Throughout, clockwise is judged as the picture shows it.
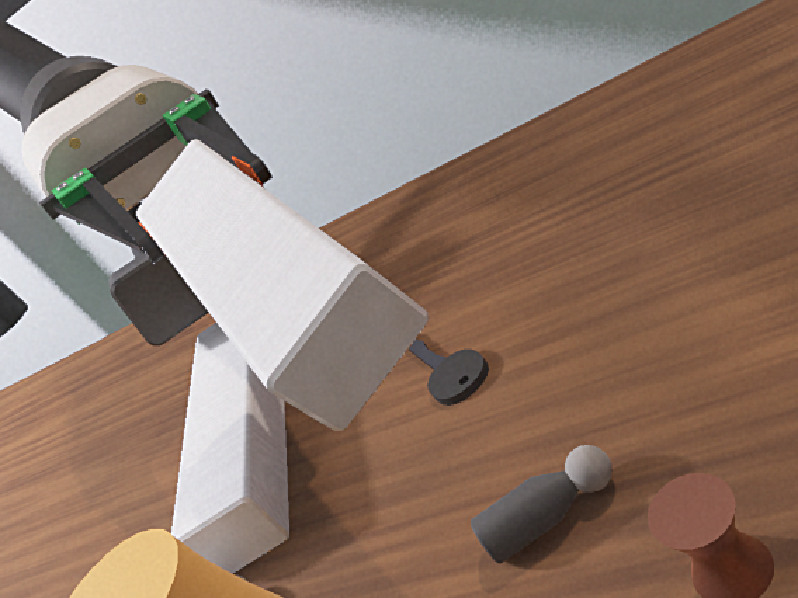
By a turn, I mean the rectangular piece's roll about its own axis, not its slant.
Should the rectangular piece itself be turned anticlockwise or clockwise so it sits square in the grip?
clockwise

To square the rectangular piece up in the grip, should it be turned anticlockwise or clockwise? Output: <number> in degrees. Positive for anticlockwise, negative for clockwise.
-19
